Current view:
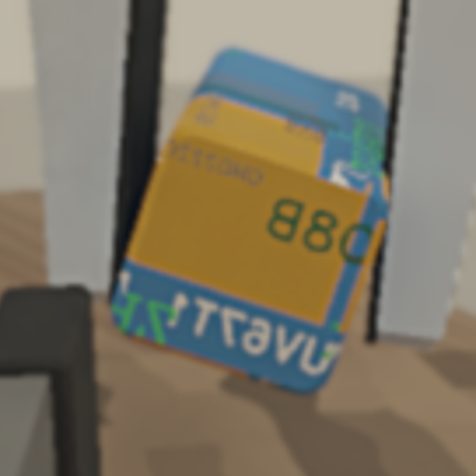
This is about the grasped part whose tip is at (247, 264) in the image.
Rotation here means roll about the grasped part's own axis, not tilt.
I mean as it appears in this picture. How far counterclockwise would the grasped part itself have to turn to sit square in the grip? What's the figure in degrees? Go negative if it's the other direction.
13.6
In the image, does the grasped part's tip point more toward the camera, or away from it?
toward
